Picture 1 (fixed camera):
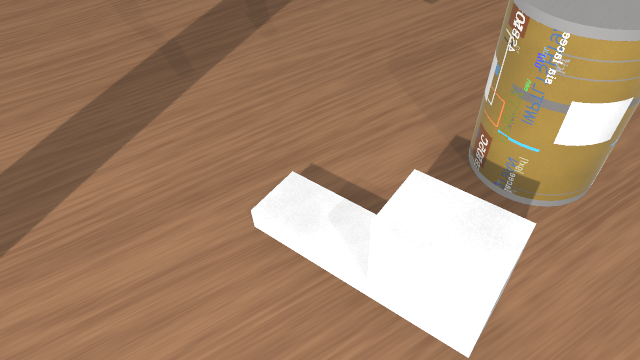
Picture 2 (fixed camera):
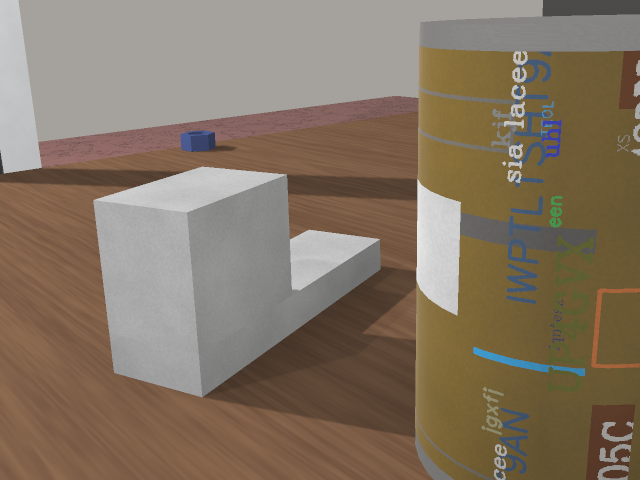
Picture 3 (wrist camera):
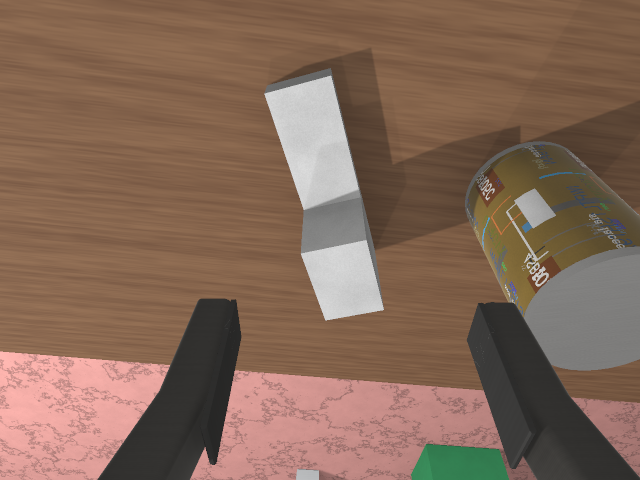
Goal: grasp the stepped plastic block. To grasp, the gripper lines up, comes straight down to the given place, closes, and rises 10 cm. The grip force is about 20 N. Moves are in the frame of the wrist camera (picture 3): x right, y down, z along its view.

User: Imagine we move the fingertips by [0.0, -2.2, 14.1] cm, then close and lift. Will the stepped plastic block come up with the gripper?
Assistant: Yes.

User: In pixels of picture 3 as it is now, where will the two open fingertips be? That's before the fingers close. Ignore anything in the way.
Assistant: [282, 238] and [389, 239]

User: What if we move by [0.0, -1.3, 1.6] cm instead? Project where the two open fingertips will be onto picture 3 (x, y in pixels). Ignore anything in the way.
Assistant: [248, 265] and [453, 268]

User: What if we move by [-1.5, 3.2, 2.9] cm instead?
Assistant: [210, 398] and [396, 401]
